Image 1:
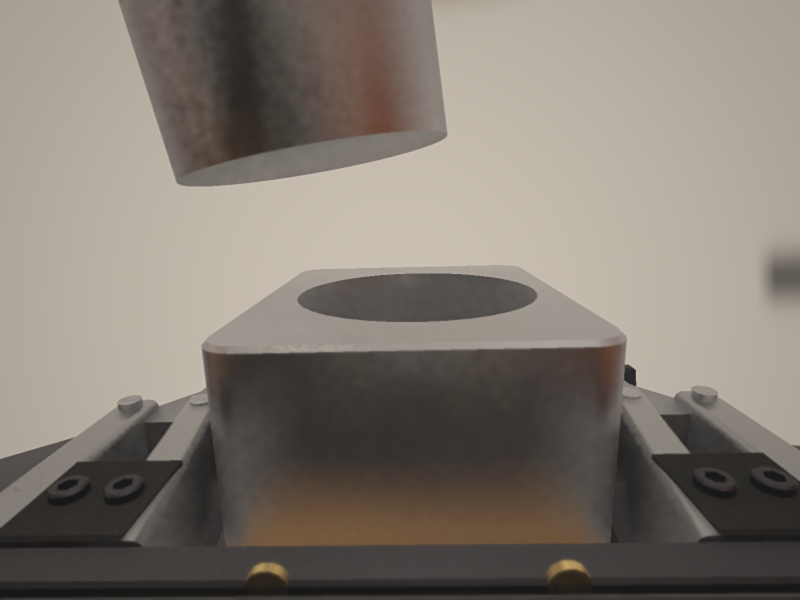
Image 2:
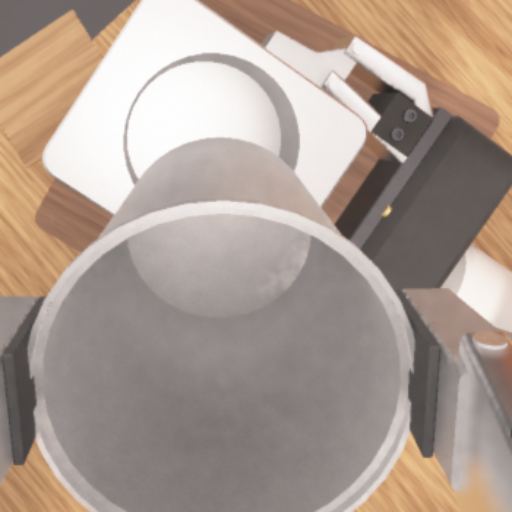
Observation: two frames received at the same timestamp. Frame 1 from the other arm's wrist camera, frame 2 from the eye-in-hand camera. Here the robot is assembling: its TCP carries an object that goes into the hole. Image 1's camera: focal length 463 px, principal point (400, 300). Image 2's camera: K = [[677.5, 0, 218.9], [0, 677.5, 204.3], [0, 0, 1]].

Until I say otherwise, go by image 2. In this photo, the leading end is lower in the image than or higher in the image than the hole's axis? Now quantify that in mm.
lower, 24.2 mm
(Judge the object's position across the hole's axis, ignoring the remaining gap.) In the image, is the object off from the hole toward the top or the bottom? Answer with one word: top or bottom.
bottom
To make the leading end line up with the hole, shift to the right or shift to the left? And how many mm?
right, 0.5 mm
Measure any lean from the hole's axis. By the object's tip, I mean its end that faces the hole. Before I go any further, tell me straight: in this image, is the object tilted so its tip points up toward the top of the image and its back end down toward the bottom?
Yes
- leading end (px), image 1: (317, 161)
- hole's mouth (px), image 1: (416, 291)
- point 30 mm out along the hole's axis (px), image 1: (414, 166)
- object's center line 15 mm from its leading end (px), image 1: (300, 85)
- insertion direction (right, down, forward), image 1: [0.03, 0.98, 0.21]
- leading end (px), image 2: (219, 231)
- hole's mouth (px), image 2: (212, 143)
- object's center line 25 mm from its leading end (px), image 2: (219, 260)
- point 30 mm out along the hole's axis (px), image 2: (220, 146)
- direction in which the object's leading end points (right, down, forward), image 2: [-0.01, -0.26, 0.97]
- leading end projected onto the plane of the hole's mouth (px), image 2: (210, 216)
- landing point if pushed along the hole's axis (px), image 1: (326, 305)
